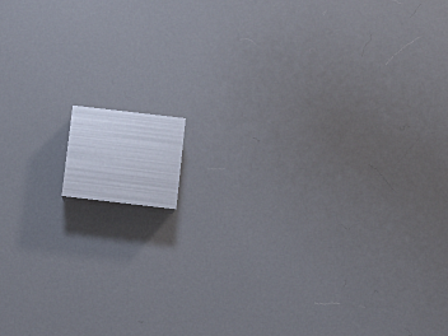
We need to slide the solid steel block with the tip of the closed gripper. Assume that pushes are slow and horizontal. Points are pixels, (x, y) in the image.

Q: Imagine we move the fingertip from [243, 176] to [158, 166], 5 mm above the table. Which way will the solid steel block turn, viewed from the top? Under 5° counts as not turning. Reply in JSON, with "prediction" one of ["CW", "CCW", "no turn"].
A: {"prediction": "no turn"}
